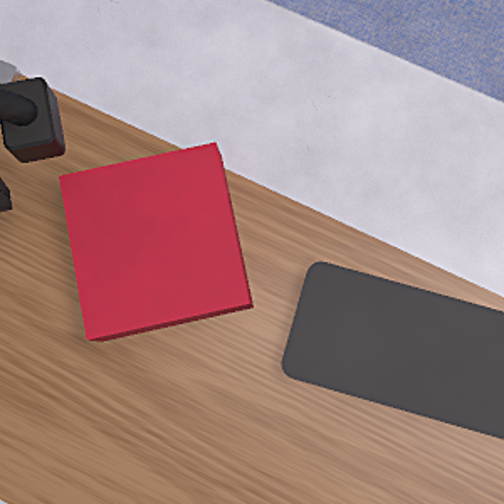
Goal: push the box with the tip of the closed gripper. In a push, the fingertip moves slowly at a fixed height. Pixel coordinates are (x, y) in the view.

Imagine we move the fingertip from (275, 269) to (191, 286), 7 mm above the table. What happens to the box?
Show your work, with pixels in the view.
In the view, it goes mostly left.
The center of mass is at (158, 243).
The push's line passes below the center of mass.
Pushing left, below the center of mass, turns it clockwise.
Answer: It slides, and turns clockwise by about 20° (seen from above).
